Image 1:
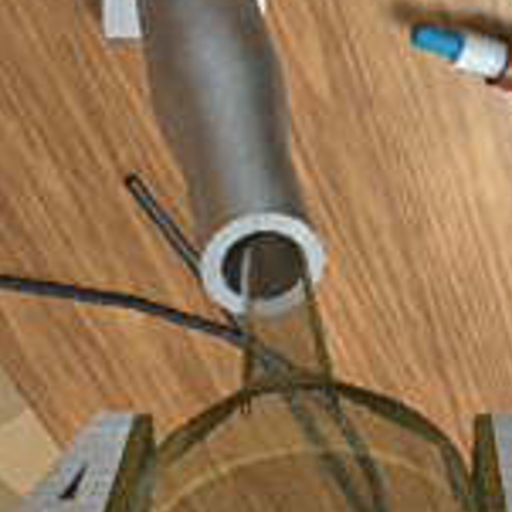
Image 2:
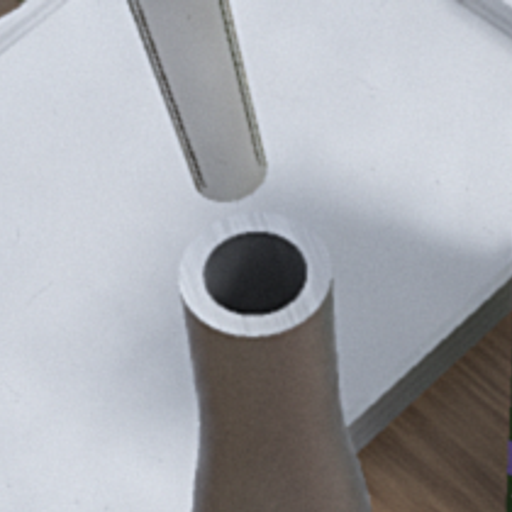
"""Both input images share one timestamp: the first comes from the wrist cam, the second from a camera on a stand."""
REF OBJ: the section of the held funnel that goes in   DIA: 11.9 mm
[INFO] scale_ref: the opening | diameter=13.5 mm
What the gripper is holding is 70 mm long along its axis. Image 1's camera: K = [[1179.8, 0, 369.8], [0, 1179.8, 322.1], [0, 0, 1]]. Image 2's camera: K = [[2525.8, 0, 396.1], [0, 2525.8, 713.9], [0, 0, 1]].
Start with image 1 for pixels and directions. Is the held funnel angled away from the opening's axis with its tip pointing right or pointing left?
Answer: Right
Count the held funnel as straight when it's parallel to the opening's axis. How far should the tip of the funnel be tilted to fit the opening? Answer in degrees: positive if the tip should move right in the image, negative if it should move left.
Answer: -4°
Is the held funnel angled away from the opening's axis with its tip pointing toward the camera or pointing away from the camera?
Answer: Away
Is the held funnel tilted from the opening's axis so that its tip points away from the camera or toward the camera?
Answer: Away
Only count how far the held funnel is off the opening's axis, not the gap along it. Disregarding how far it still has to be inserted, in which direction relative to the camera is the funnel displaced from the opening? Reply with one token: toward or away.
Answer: toward
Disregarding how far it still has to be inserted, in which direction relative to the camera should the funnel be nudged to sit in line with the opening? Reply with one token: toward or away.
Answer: away
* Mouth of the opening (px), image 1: [262, 266]
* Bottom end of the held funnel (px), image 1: [275, 261]
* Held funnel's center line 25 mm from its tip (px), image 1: [284, 351]
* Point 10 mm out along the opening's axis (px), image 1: [272, 302]
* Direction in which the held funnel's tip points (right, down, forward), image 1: [-0.12, -0.51, 0.85]
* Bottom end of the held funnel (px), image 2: [230, 173]
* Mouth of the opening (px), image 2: [255, 273]
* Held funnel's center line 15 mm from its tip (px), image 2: [204, 88]
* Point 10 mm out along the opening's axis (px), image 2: [249, 224]
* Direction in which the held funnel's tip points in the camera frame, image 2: [0.15, 0.50, 0.85]
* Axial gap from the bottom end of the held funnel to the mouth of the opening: 10.6 mm
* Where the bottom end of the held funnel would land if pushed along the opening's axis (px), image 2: [236, 226]
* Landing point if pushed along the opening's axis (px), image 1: [265, 223]
